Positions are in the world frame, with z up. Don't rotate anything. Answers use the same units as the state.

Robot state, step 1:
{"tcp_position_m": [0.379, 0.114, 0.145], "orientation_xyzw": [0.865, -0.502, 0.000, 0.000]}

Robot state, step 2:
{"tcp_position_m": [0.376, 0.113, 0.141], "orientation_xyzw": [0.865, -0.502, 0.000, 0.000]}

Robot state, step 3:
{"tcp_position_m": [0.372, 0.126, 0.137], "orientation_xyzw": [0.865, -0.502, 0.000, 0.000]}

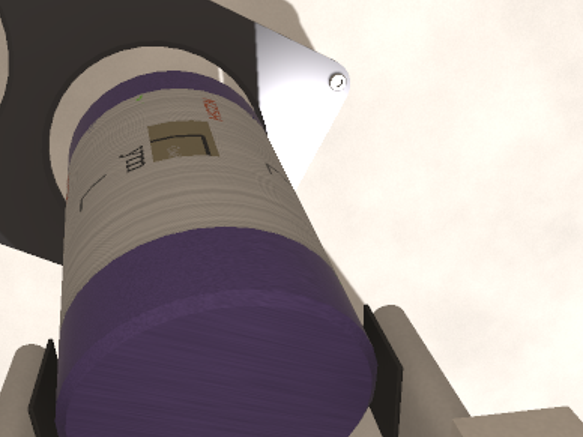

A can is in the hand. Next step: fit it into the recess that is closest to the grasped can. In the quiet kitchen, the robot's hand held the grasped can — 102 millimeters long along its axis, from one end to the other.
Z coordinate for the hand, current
0.137
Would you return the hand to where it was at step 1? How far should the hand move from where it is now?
[0.007, -0.012, 0.008]
